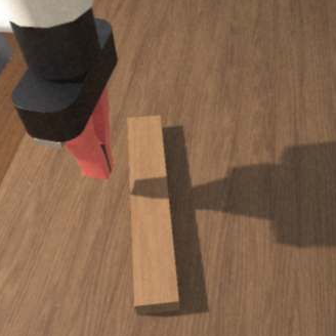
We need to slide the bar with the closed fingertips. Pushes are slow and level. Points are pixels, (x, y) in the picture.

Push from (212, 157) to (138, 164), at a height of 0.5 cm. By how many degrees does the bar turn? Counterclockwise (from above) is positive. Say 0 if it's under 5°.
20
